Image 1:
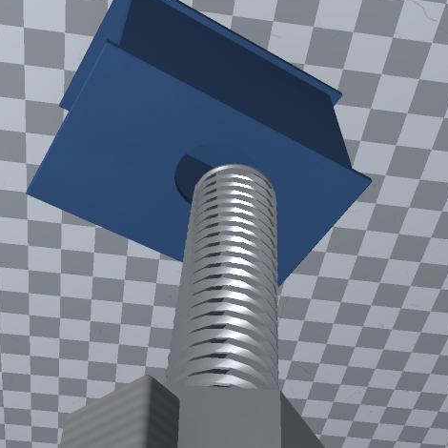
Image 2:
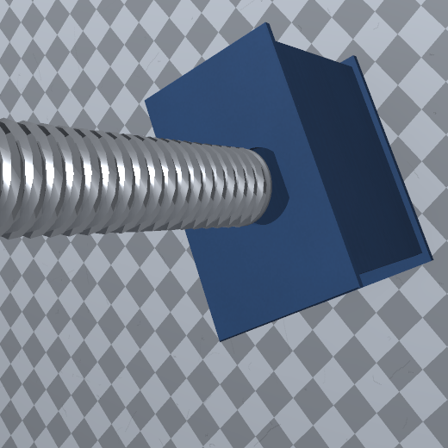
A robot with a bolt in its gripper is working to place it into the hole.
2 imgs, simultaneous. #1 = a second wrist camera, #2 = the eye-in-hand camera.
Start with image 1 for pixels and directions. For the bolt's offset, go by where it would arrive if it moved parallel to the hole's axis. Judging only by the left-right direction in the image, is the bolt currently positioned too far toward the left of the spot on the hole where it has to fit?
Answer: No

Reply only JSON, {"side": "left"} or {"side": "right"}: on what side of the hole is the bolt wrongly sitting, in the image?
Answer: {"side": "right"}

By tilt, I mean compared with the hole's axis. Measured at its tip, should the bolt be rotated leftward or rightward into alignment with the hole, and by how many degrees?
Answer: Leftward, 4.0°

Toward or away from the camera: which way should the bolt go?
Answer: Away from the camera

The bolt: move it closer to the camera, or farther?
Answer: Farther

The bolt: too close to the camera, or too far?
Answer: Too close
